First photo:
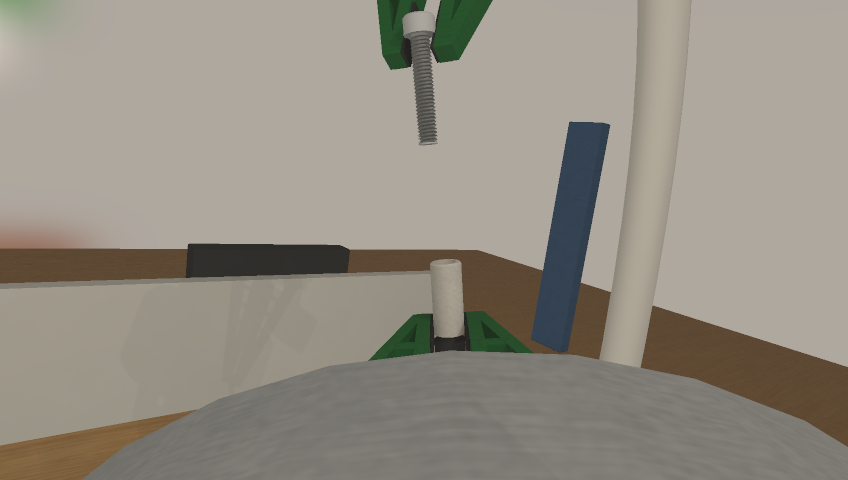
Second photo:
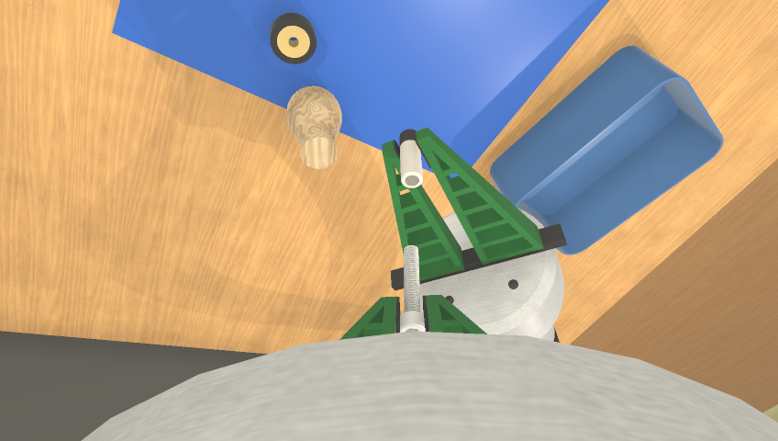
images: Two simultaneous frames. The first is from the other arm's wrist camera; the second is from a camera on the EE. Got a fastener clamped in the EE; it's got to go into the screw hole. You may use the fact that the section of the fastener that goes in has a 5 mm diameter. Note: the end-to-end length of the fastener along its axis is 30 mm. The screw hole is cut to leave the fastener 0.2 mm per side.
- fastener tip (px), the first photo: [428, 144]
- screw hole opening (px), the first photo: [445, 261]
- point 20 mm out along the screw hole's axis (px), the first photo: [441, 184]
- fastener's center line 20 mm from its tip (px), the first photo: [421, 60]
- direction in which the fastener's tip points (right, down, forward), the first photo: [0.08, 0.99, 0.12]
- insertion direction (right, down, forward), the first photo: [0.06, 0.99, 0.14]
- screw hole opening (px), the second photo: [412, 180]
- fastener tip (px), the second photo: [411, 249]
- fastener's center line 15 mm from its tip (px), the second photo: [411, 287]
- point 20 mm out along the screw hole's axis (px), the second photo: [414, 220]
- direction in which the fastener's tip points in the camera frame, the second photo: [0.02, -0.73, 0.69]
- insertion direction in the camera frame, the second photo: [-0.01, -0.73, 0.68]
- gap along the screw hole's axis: 30.0 mm
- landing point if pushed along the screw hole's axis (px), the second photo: [407, 187]
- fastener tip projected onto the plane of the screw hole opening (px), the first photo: [435, 263]

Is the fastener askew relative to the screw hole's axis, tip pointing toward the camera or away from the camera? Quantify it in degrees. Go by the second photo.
away, 1°

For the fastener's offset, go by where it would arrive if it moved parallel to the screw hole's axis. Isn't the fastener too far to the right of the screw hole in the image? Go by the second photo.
No

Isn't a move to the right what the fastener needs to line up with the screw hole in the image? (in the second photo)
Yes

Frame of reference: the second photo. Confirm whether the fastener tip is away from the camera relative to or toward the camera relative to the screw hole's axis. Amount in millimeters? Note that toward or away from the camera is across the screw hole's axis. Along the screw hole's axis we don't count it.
away, 3.0 mm

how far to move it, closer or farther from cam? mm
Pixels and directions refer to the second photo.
closer, 3.0 mm

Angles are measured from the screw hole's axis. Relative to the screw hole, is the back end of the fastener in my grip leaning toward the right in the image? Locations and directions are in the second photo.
No

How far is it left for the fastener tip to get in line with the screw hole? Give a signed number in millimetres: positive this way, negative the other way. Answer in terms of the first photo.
-2.6

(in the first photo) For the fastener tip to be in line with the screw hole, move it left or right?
right
